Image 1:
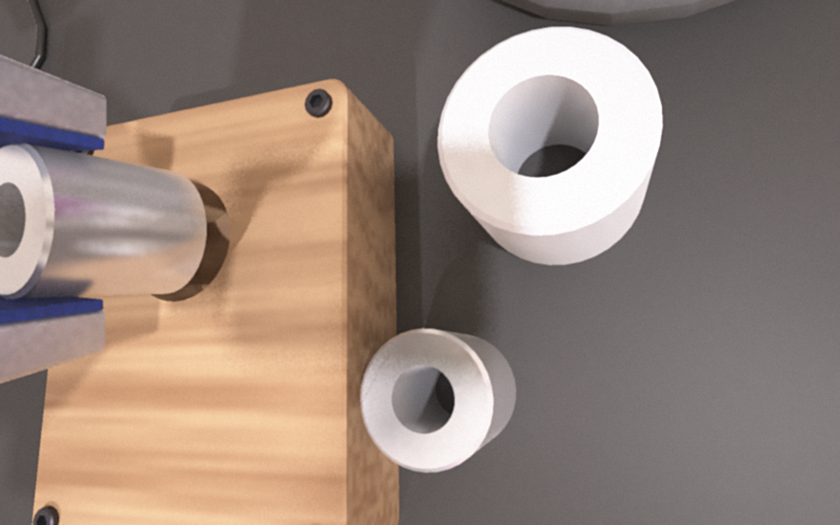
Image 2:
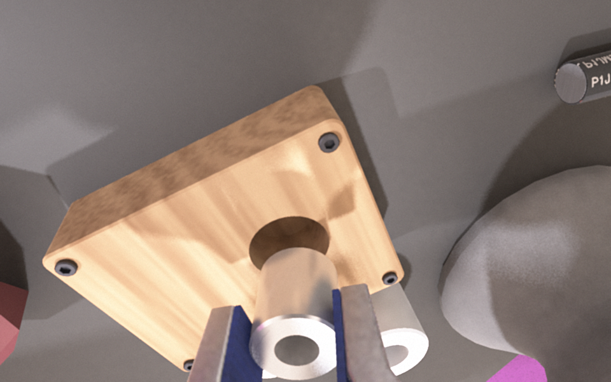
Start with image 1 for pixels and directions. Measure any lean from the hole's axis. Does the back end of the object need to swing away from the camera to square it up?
No
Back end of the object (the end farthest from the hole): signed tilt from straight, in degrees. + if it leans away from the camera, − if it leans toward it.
8°
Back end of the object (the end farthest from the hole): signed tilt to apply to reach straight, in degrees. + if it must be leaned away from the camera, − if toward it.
-8°
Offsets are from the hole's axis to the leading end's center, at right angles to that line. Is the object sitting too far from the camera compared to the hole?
No
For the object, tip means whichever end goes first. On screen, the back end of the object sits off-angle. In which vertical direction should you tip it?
Up
